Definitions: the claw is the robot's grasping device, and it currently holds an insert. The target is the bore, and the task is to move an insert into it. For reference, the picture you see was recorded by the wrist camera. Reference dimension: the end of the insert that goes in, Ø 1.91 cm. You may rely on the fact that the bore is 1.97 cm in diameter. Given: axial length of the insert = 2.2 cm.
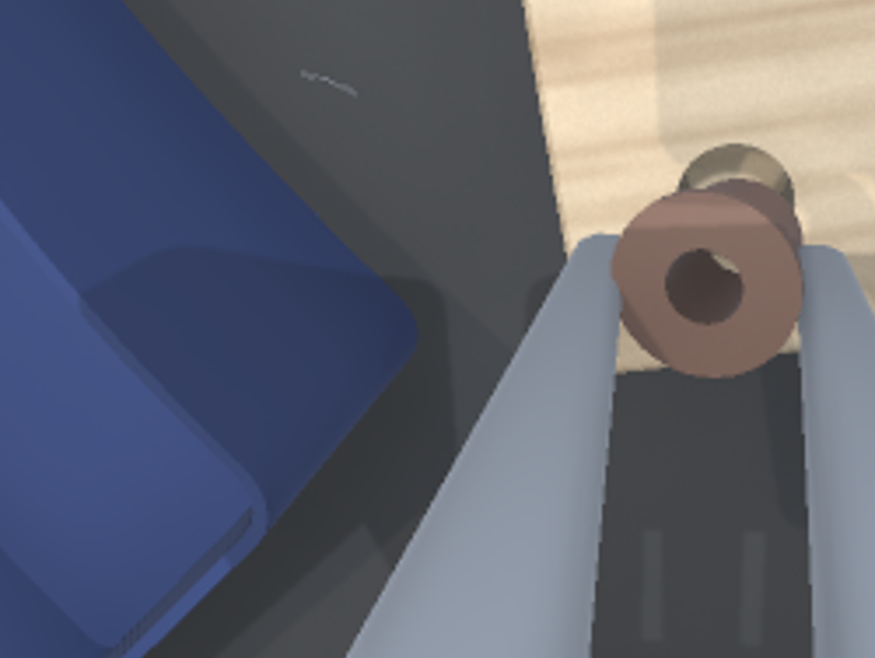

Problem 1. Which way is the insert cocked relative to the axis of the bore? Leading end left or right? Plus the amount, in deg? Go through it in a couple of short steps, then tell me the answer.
Leading end at (740, 239)
20 mm back along its center line: (708, 281)
If it were straight, that would be at (738, 283)
The difference has a component of 30.9 px left
At about 7.61 px/mm, that's 30.9 / 7.61 = 4.1 mm
Its back end leans asin(4.1 / 20) = 12° that way, so its leading end points right
=> Right, 12°
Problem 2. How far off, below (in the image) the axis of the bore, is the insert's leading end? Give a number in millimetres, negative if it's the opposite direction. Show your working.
Leading end at (740, 239), bore at (735, 202)
Gap along the axis ≈ 14.3 mm
Pushed straight in, it lands at (741, 214)
Its miss has a component of 12.5 px toward the bottom of the picture
Scale that way ≈ 5.86 px/mm
Offset = 12.5 / 5.86 = 2.1 mm
=> 2.1
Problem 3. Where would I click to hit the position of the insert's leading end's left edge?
(679, 235)
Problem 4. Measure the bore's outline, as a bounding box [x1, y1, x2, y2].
[675, 143, 795, 259]
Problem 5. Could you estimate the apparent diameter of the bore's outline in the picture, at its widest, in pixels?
120 px
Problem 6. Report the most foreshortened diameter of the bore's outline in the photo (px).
114 px
